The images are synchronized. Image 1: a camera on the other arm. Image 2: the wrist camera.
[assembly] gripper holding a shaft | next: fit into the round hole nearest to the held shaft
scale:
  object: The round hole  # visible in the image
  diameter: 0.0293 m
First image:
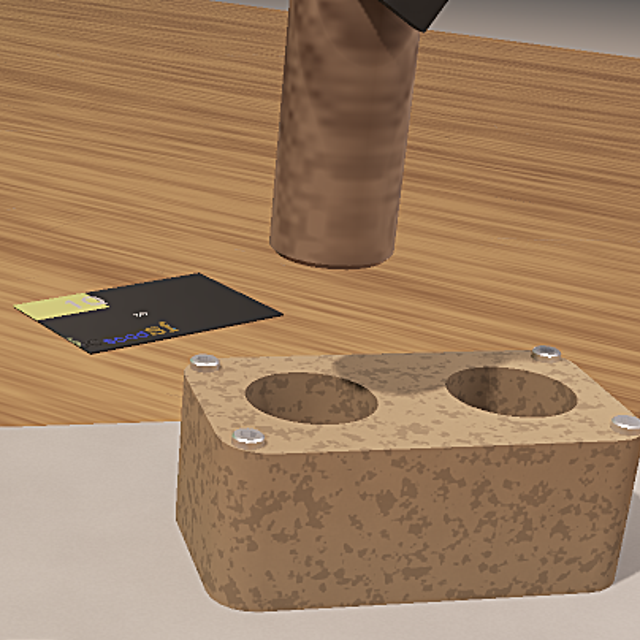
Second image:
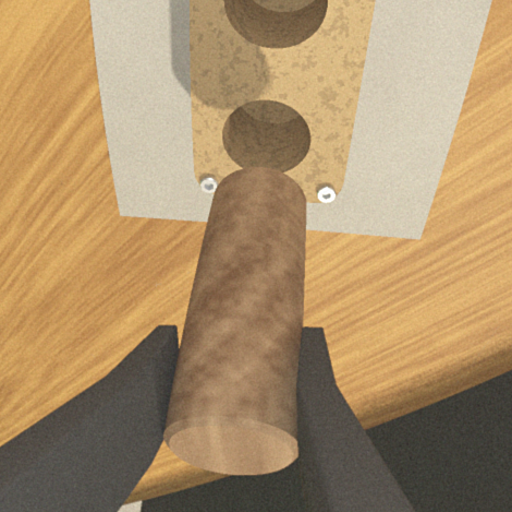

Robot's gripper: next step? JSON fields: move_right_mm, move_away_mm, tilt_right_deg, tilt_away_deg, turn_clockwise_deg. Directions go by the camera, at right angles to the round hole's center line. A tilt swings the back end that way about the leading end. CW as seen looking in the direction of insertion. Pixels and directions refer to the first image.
{"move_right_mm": -1.0, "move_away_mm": 0.8, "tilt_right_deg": 0, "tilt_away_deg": 0, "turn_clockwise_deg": 0}
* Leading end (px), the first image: (330, 252)
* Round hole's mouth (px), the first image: (311, 397)
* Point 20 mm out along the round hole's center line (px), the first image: (319, 311)
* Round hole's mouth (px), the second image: (266, 139)
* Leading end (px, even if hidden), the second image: (260, 202)
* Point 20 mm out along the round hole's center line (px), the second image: (260, 175)
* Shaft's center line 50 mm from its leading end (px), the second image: (241, 354)
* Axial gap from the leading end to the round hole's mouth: 33.6 mm
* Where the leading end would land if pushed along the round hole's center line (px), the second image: (269, 137)
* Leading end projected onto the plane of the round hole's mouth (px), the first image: (315, 399)
